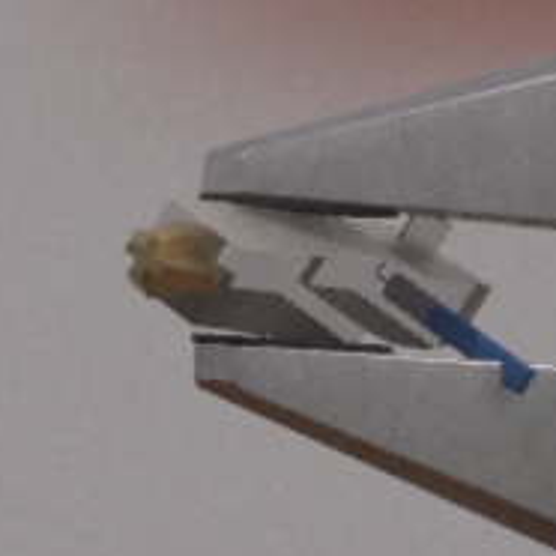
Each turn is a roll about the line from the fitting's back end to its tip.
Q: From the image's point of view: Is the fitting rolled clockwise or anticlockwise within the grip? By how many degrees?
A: clockwise, 31 degrees
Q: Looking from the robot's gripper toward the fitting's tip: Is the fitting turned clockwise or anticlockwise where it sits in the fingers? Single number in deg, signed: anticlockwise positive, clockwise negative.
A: 31
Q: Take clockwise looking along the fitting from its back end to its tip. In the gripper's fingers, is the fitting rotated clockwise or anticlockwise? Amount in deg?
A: anticlockwise, 31 degrees
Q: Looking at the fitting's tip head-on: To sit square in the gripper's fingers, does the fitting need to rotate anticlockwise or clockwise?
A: anticlockwise
